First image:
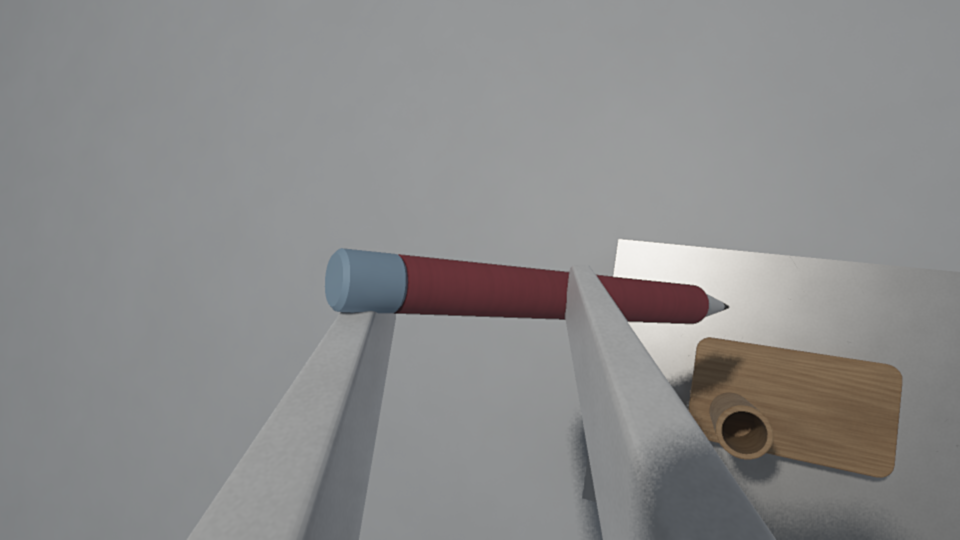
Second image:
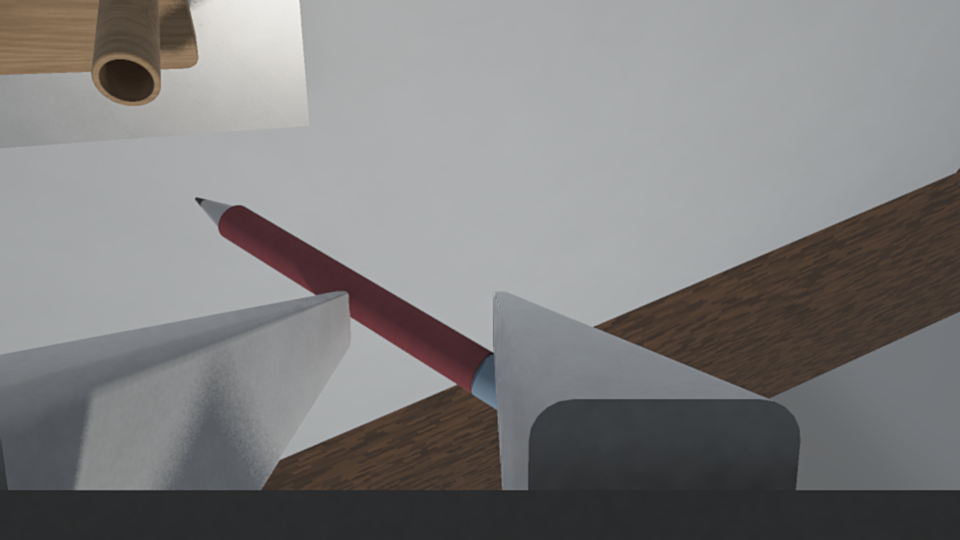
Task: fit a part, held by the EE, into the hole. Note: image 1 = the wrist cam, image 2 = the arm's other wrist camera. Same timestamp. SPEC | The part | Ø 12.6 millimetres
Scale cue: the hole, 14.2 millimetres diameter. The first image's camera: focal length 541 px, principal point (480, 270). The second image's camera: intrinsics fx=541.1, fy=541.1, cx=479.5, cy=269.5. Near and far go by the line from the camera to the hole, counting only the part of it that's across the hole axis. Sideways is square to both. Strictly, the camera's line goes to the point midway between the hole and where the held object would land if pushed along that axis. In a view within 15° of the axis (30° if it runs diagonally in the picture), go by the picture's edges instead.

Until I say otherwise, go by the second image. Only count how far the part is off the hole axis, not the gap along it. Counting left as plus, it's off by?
-18.5 mm
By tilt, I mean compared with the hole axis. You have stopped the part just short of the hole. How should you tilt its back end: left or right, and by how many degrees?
Left, 32°
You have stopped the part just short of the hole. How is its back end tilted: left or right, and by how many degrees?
Right, 32°
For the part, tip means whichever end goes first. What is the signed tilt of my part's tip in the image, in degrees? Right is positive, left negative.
-32°
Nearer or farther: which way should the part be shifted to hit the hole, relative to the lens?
Nearer
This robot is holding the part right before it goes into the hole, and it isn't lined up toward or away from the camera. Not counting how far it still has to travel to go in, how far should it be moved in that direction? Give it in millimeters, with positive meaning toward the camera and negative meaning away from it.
+37.8 mm
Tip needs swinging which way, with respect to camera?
Toward the camera.
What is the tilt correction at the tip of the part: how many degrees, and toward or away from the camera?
15° toward the camera
